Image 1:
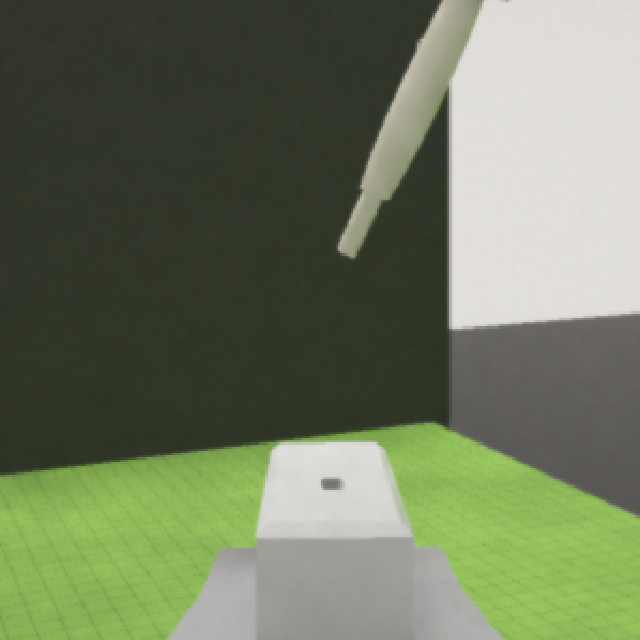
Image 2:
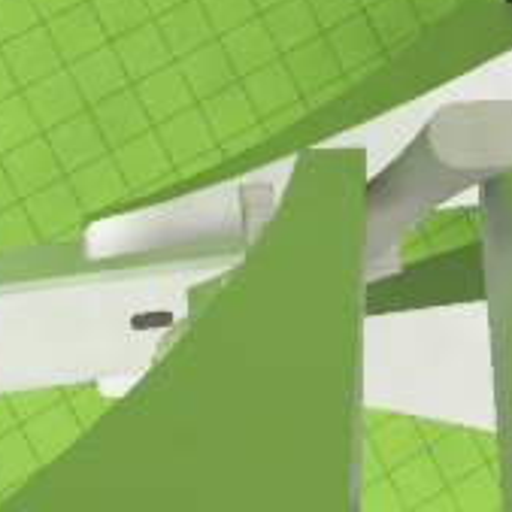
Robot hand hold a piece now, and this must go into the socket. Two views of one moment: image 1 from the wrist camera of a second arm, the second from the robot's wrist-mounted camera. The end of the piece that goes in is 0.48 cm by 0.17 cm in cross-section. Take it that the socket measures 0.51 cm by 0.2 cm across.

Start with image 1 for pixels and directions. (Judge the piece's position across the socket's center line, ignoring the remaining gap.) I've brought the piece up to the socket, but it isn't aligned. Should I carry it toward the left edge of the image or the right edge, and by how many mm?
The left edge, 1.4 mm
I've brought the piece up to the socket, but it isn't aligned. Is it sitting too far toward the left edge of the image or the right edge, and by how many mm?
The right edge, 1.4 mm
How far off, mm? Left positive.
-1.4 mm
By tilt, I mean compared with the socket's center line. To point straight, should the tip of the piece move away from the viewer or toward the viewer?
toward
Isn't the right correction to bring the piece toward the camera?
No
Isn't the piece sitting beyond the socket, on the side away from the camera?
No
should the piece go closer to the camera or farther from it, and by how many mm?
farther from the camera, 1.8 mm
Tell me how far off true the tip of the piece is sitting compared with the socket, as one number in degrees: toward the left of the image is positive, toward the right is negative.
24.5°
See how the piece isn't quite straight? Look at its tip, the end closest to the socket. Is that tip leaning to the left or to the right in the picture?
Left
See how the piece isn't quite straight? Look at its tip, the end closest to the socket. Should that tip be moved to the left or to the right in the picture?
Right
